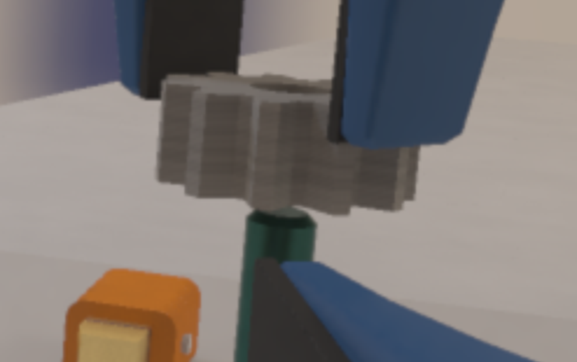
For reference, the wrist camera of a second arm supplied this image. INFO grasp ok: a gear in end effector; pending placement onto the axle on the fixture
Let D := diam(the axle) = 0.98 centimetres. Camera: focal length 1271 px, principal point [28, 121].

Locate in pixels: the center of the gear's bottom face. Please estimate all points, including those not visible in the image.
[281, 186]

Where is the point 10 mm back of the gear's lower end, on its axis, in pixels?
[288, 114]

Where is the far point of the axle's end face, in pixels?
[282, 205]

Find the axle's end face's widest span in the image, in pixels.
52 px

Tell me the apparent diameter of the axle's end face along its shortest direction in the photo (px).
10 px

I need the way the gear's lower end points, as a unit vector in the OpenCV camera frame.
[-0.06, 0.99, 0.15]

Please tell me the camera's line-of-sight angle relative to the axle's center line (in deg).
78.3 deg

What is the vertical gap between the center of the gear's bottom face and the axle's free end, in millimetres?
3.6 mm

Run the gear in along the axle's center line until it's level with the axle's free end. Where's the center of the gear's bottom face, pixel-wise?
[279, 211]

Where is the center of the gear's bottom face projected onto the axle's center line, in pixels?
[284, 185]

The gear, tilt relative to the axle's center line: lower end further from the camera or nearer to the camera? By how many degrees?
0.0 deg
